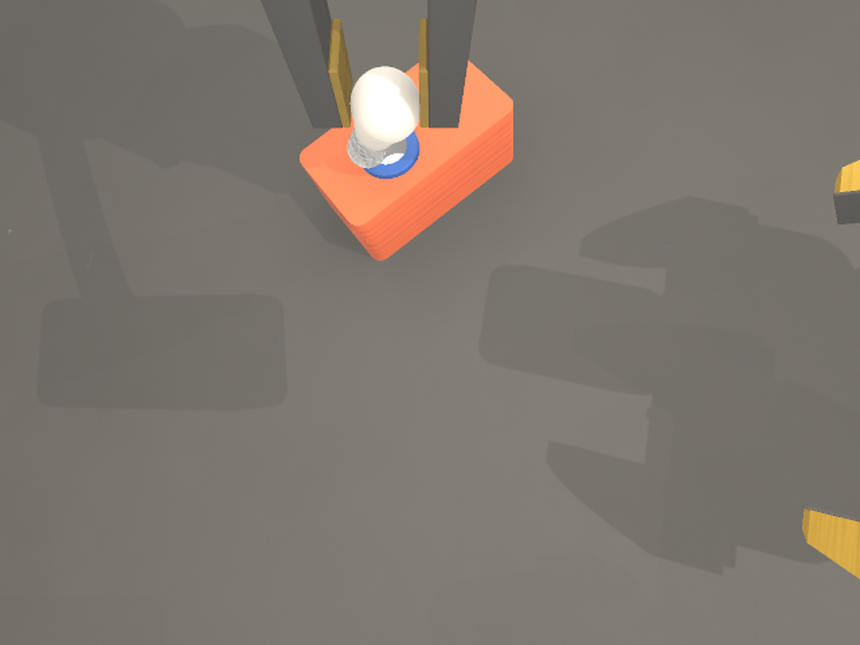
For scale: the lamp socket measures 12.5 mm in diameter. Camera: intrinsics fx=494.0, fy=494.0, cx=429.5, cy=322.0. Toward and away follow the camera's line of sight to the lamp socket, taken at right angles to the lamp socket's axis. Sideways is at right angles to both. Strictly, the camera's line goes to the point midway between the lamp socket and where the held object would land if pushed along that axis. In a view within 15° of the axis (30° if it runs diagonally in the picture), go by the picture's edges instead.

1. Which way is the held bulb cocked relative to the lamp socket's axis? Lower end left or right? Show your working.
Lower end at [364, 151]
30 mm back along its center line: [391, 94]
If it were straight, that would be at [331, 81]
The difference has a component of 50.0 px right
At about 3.85 px/mm, that's 50.0 / 3.85 = 13.0 mm
Its tail end leans asin(13.0 / 30) = 26° that way, so its lower end points left
Final answer: Left
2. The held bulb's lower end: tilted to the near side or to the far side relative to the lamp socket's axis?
Far side
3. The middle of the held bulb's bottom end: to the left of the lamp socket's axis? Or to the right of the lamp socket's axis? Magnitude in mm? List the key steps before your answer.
Lower end at [364, 151], lamp socket at [387, 147]
Gap along the axis ≈ 4.6 mm
Pushed straight in, it lands at [369, 160]
Its miss has a component of 22.4 px left
Scale that way ≈ 3.07 px/mm
Offset = 22.4 / 3.07 = 7.3 mm
Final answer: 7.3 mm left
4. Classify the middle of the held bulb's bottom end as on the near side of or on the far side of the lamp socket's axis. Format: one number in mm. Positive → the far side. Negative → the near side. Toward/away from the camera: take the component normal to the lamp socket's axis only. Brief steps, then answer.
Lower end at [364, 151], lamp socket at [387, 147]
Gap along the axis ≈ 4.6 mm
Pushed straight in, it lands at [369, 160]
Its miss has a component of 4.1 px to the near side
Scale that way ≈ 2.55 px/mm
Offset = 4.1 / 2.55 = 1.6 mm
Final answer: -1.6
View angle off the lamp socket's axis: 39°
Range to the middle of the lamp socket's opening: 17.1 cm
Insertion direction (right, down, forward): [0.16, 0.28, 0.95]
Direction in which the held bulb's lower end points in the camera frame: [-0.35, 0.19, 0.92]
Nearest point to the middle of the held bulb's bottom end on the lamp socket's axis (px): [384, 138]
